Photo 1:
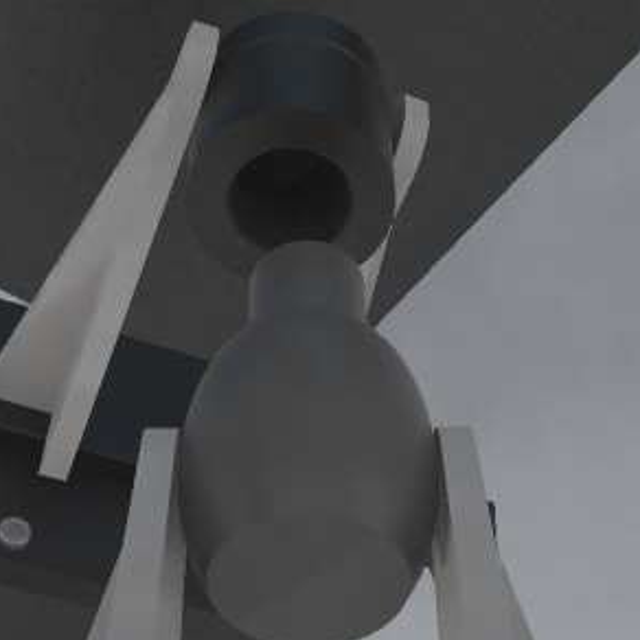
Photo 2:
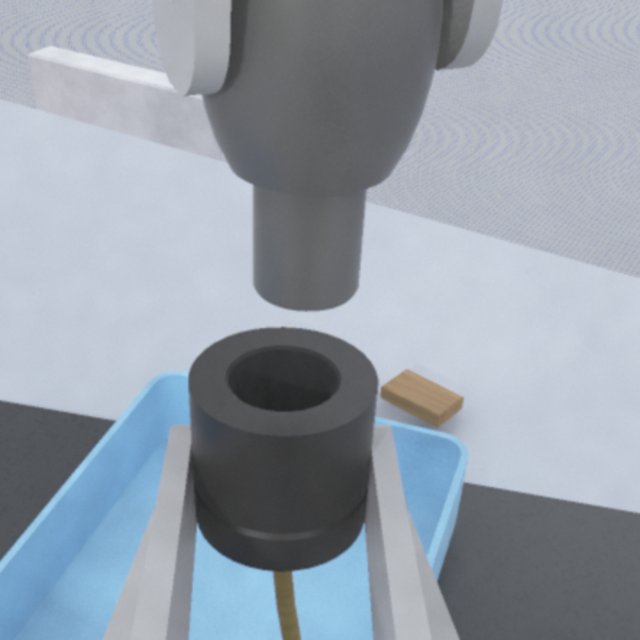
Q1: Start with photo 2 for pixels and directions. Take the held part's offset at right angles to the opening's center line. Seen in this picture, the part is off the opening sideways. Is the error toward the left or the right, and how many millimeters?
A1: Toward the right, 2.3 mm
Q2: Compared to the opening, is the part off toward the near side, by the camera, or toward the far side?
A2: Toward the near side, 0.7 mm.
